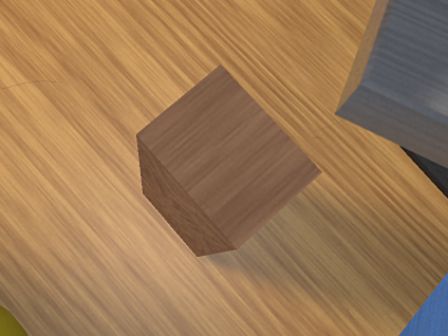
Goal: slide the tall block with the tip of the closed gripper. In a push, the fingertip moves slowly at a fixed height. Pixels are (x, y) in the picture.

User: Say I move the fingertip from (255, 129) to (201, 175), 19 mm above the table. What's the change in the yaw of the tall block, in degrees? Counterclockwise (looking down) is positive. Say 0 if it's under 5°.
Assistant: 19
